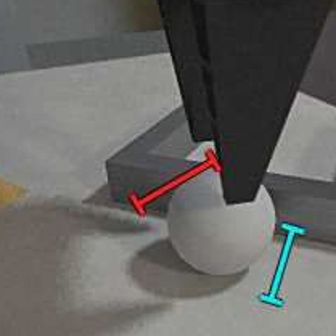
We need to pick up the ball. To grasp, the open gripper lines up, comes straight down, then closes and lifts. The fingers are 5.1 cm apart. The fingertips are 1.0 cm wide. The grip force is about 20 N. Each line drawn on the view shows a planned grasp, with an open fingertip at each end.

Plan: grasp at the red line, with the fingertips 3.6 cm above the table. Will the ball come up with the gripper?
No.
